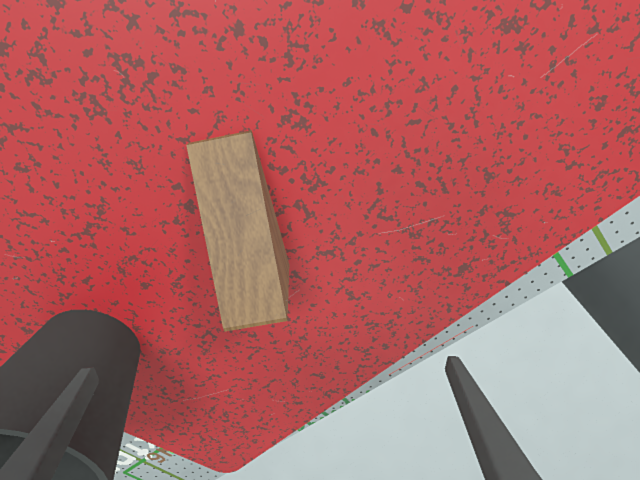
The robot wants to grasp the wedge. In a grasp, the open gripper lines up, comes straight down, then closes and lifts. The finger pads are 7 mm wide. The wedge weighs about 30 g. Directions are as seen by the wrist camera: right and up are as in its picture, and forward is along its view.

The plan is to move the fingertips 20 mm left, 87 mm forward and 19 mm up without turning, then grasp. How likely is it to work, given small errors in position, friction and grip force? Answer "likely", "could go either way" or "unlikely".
could go either way

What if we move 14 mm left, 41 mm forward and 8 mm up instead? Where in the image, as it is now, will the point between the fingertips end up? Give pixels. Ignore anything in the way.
(250, 318)

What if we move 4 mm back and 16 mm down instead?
(272, 425)

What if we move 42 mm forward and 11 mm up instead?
(285, 309)

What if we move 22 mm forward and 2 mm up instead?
(282, 344)

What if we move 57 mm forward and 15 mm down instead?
(288, 363)

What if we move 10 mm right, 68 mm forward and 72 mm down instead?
(310, 478)

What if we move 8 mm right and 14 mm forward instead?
(301, 355)

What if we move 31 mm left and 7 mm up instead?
(172, 346)
